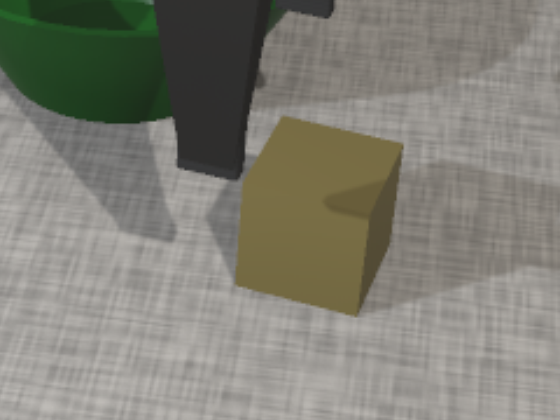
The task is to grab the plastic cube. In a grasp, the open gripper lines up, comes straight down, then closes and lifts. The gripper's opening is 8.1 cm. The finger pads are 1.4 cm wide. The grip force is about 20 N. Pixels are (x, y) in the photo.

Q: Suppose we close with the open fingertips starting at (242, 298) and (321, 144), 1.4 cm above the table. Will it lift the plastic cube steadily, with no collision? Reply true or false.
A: true
